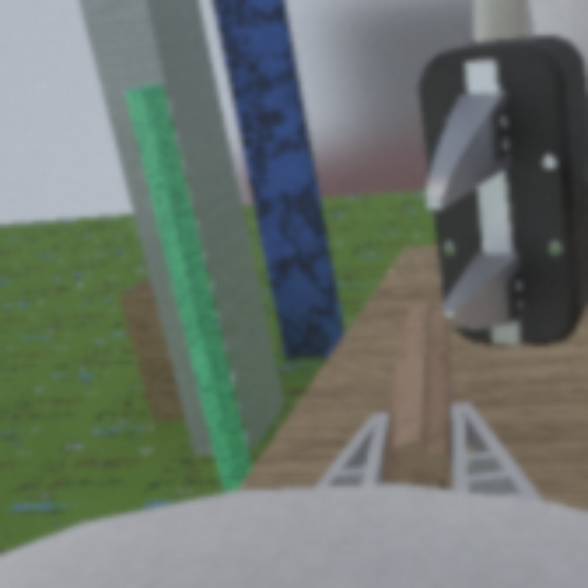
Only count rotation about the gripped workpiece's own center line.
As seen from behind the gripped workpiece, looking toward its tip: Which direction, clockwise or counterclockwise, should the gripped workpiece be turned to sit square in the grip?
clockwise

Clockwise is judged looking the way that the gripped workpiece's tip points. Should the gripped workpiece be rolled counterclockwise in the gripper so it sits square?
no

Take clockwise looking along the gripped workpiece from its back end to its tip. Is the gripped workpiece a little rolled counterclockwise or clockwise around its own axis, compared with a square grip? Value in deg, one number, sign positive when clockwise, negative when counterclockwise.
-13
